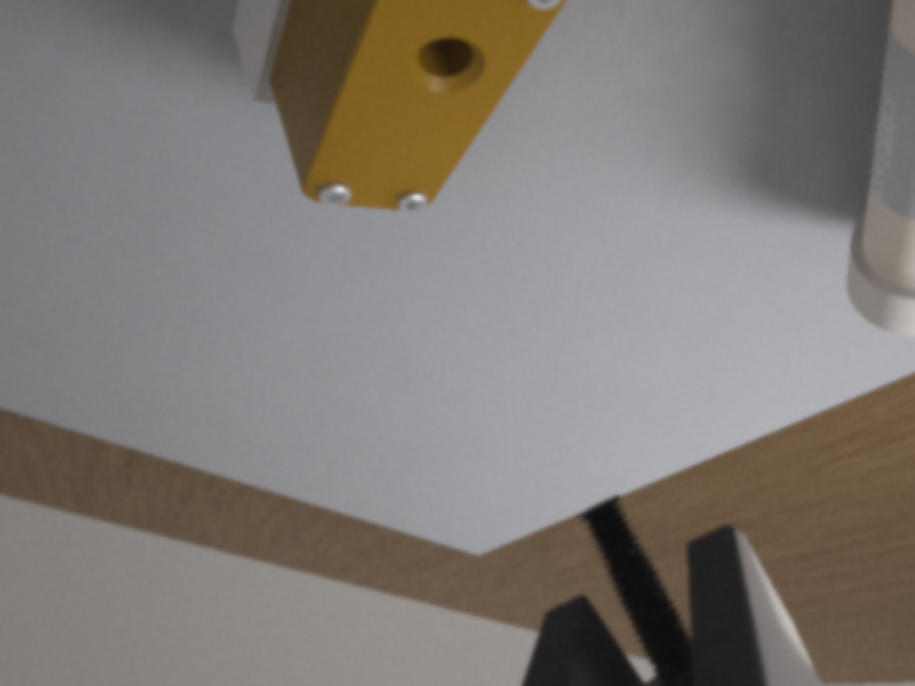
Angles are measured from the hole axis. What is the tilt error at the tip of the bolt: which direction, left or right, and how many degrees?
Left, 9°
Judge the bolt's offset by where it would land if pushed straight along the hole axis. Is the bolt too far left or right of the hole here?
right
